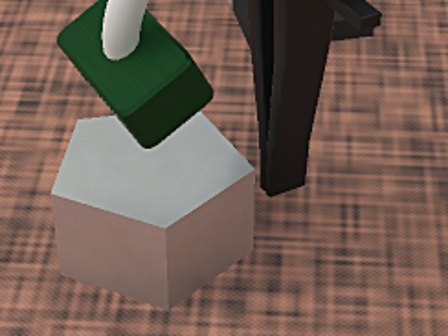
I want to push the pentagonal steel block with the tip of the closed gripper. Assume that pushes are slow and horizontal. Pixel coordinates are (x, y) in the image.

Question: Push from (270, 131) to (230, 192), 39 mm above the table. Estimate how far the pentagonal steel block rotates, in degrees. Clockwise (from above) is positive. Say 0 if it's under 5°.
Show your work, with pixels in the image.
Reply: In the image, it goes mostly down.
The center of mass is at (151, 202). Projected to the push's height, it's at (149, 169).
The push's line passes right of the center of mass.
Pushing down, right of the center of mass, turns it clockwise.
Answer: 27
